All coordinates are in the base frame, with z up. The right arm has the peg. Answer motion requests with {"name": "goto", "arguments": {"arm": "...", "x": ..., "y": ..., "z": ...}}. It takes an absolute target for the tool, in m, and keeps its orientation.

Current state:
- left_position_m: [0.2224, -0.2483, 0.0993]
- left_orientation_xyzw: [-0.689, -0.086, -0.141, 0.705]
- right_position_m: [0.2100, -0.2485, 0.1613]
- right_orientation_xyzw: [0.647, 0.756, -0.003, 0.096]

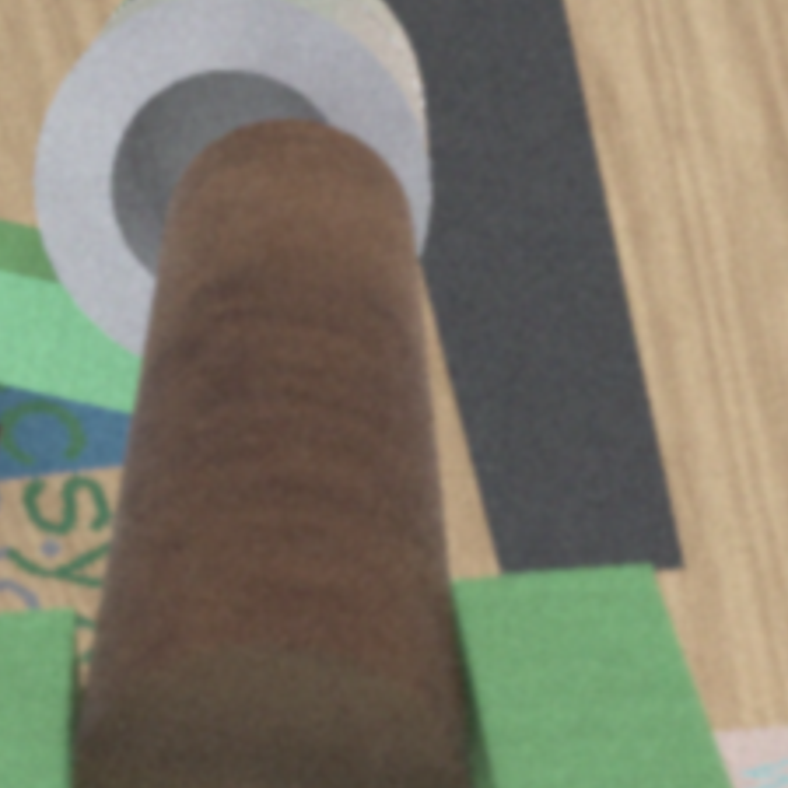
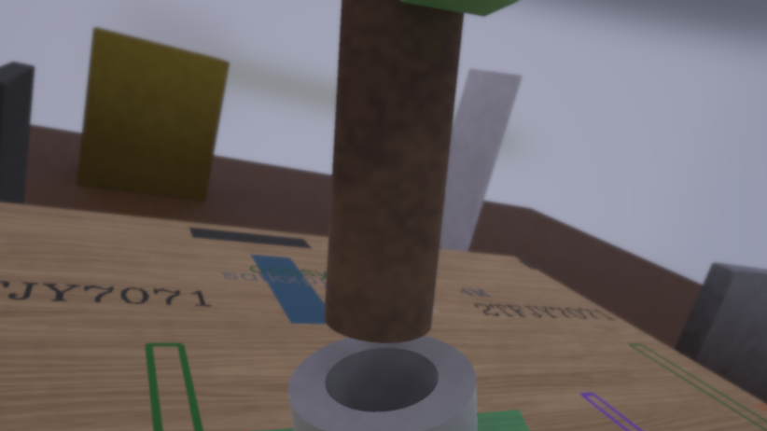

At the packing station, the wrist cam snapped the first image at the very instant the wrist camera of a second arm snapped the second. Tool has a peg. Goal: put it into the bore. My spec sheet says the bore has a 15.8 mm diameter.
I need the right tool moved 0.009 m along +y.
{"name": "goto", "arguments": {"arm": "right", "x": 0.2100, "y": -0.2395, "z": 0.1613}}
